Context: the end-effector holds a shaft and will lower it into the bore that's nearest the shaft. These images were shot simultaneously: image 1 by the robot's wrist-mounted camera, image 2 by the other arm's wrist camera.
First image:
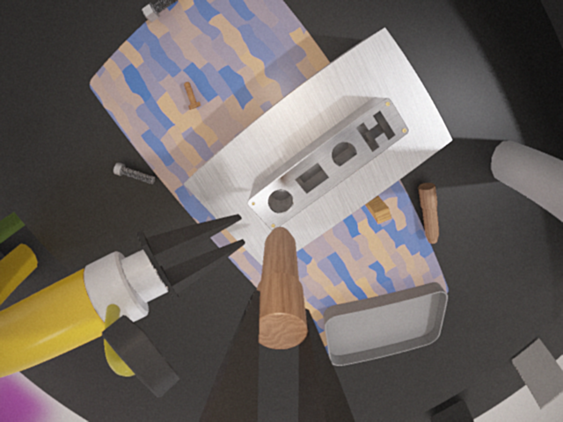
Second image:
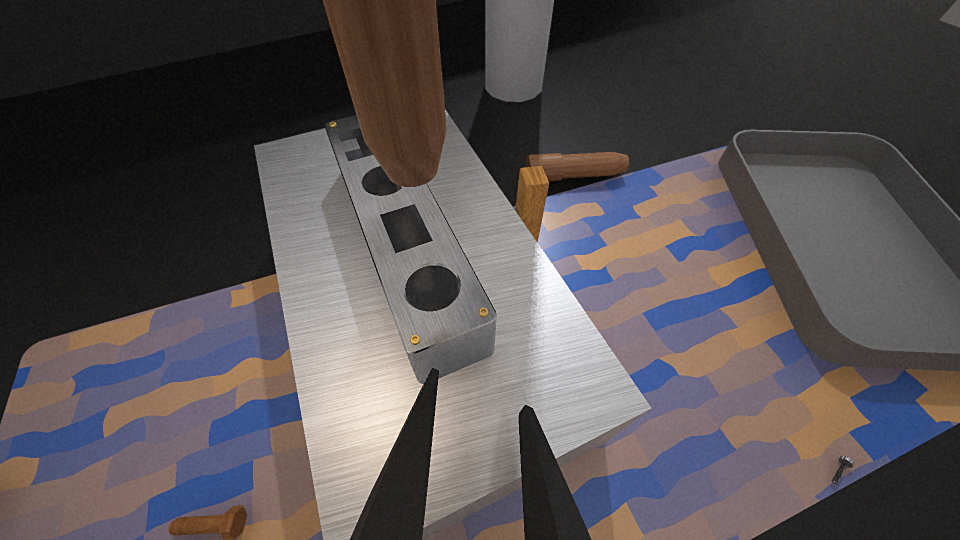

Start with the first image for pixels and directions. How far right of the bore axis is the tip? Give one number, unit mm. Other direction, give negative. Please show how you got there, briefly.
Tip at [280, 235], bore at [280, 201]
Gap along the axis ≈ 69.2 mm
Pushed straight in, it lands at [280, 202]
Its miss has a component of 0.4 px left
Scale that way ≈ 0.99 px/mm
Offset = 0.4 / 0.99 = 0.4 mm
Answer: -0.4
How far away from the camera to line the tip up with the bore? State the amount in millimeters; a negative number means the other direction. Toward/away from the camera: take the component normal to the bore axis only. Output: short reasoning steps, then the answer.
The first image: tip at [280, 235], bore at [280, 201]
The second image: tip at [412, 169], bore at [431, 285]
Let g be the gap along the axis, d the offset away from the first image's camera, and s the offset to the right in the first image
s ≈ -0.4 mm
In the first image it looks 26.7 mm out along the axis: 0.37 g + 0.93 d = 26.7
In the second image it looks 37.2 mm out along the axis: 0.55 g - 0.39 d + 0.74 s = 37.2
Solving: g = 69.1 mm, d = 1.2 mm
Answer: -1.2
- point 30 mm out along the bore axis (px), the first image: [280, 213]
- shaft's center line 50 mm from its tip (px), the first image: [280, 272]
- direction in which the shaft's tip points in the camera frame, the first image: [0.00, -0.41, 0.91]
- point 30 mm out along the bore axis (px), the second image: [424, 245]
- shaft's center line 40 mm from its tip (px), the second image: [386, 32]
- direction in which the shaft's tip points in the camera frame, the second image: [0.00, 0.57, 0.82]
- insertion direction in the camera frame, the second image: [0.00, 0.57, 0.82]
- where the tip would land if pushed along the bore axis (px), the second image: [434, 287]
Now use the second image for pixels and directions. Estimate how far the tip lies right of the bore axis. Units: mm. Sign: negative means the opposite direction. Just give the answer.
0.9
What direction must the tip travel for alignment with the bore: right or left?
left
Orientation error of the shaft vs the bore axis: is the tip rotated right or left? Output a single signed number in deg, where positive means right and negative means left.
0
